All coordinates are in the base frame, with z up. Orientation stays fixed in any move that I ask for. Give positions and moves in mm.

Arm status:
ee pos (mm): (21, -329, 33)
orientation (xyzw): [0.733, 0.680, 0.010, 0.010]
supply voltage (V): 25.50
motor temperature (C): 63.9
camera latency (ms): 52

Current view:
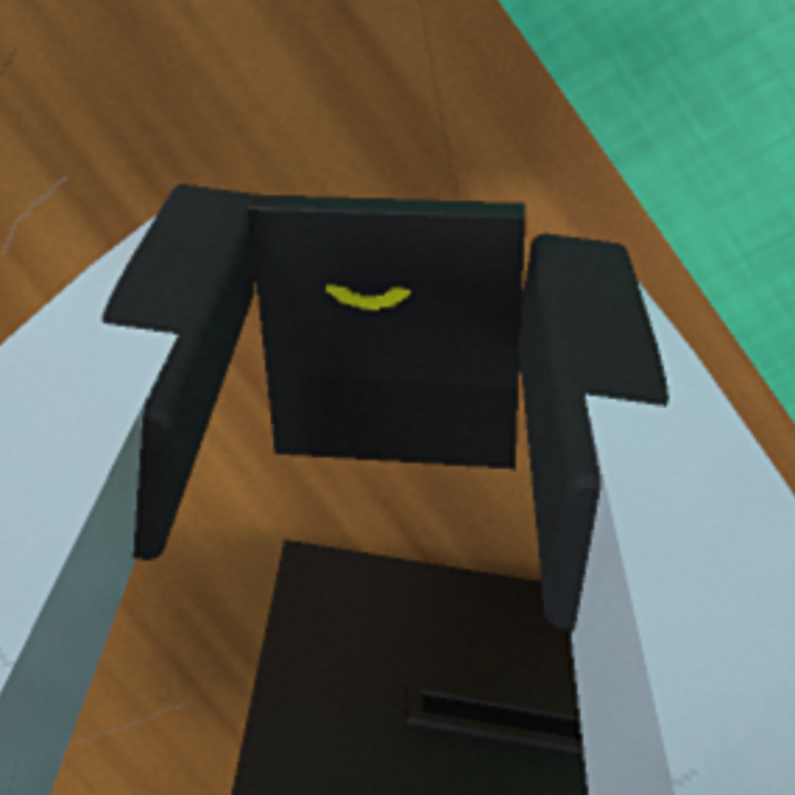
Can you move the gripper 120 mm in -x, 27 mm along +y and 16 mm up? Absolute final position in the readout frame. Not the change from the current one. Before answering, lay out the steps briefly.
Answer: Now at (21, -329, 33)
Move by (-120, 27, 16)
x: 21 - 120 = -99
y: -329 + 27 = -302
z: 33 + 16 = 49
Answer: (-99, -302, 49)
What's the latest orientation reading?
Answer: [0.733, 0.680, 0.010, 0.010]
